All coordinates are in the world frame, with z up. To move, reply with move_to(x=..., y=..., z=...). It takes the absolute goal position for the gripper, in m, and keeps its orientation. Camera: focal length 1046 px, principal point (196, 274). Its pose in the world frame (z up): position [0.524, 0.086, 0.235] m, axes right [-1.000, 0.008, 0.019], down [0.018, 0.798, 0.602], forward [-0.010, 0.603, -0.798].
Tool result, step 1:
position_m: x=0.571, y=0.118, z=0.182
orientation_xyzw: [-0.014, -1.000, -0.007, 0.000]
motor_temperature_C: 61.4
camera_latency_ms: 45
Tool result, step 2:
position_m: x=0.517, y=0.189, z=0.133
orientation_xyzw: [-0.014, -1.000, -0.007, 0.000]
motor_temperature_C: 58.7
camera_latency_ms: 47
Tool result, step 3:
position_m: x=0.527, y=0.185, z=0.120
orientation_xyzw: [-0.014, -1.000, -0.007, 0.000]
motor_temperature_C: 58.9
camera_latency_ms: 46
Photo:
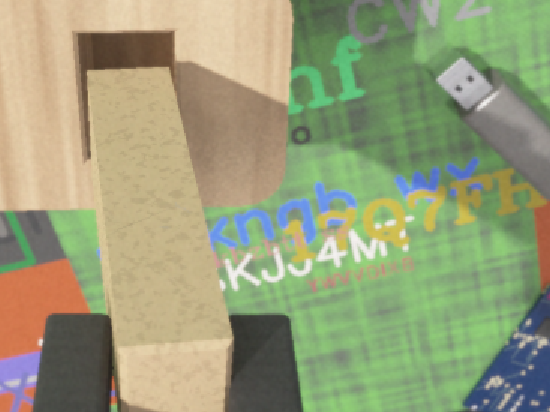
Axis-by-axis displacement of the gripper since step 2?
x=0.010, y=-0.004, z=-0.013
